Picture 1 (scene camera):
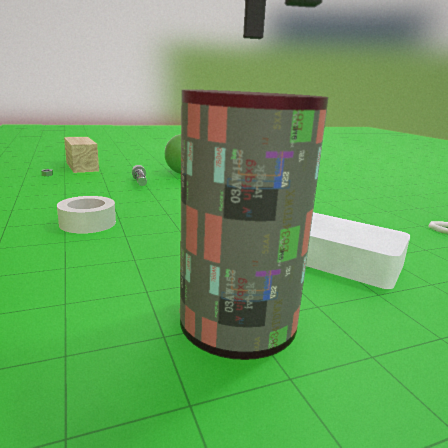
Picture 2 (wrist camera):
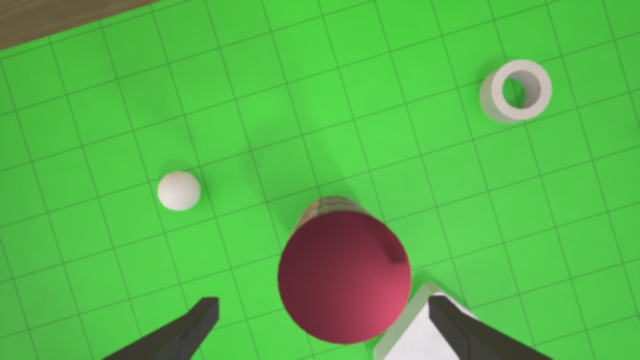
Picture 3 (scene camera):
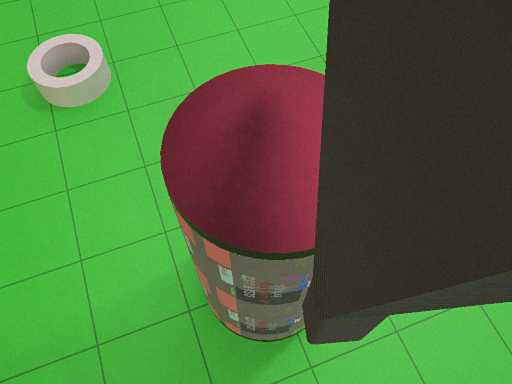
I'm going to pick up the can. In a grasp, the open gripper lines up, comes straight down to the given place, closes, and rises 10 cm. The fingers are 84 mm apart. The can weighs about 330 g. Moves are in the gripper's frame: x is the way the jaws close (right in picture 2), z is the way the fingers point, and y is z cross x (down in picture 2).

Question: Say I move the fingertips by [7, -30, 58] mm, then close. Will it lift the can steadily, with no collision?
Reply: No
